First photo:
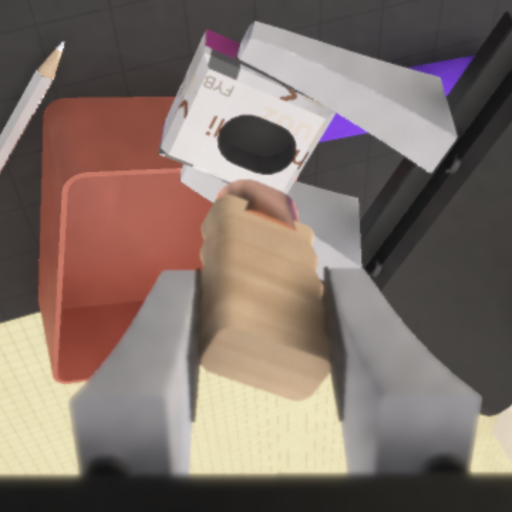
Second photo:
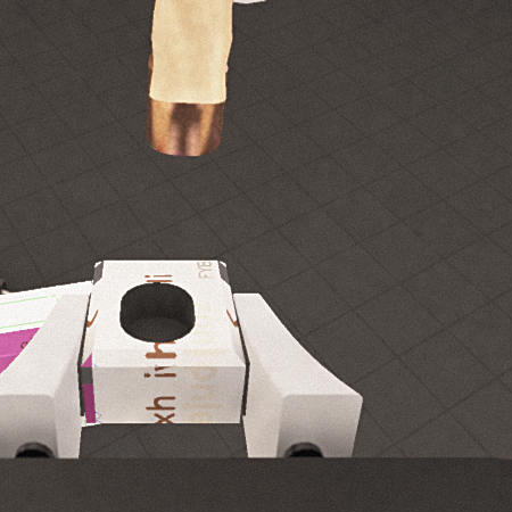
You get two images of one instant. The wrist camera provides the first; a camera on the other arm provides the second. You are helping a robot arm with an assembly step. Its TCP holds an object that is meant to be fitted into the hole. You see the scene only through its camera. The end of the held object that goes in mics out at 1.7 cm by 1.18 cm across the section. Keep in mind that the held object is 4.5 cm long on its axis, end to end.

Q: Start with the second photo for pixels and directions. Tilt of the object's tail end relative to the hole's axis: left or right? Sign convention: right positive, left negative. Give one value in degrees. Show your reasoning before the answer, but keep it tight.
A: Tip at (182, 137)
10 mm back along its center line: (186, 74)
If it were straight, that would be at (184, 74)
The difference has a component of 2.4 px right
At about 6.53 px/mm, that's 2.4 / 6.53 = 0.4 mm
Its tail end leans asin(0.4 / 10) = 2° that way, so its tip points left
Answer: 2

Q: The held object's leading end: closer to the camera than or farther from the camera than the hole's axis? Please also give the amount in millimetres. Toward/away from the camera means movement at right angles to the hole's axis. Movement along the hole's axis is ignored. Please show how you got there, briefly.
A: The second photo: tip at (182, 137), hole at (157, 310)
The first photo: tip at (256, 207), hole at (257, 145)
Let g be the gap along the axis, d the offset away from the second photo's camera, and s the offset to the right in the second photo
s ≈ 3.8 mm
In the second photo it looks 28.2 mm out along the axis: 0.81 g + 0.59 d - 0.01 s = 28.2
In the first photo it looks -0.7 mm across the axis (right is positive): -0.87 d + 0.5 s = -0.7
Solving: g = 32.7 mm, d = 3.0 mm
Answer: Farther, 3.0 mm

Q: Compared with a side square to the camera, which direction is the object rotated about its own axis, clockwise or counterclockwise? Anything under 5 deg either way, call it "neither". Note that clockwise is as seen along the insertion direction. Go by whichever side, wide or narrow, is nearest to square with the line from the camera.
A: neither

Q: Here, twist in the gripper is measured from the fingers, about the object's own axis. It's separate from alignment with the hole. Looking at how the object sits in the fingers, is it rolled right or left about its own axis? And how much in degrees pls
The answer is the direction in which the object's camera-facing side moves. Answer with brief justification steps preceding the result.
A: Across its tip, its midline runs from (148, 135) to (216, 138)
Square in the fingers, that would run from (151, 141) to (212, 132)
So it's rolled about 27° left
Answer: Left, 27 deg

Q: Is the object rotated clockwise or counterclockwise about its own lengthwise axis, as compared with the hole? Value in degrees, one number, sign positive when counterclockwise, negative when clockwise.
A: -1
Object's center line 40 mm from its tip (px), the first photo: (264, 345)
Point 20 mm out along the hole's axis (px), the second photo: (158, 215)
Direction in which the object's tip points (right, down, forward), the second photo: [-0.03, 0.83, 0.56]
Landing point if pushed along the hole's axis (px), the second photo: (177, 302)
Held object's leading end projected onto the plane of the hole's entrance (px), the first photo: (253, 127)
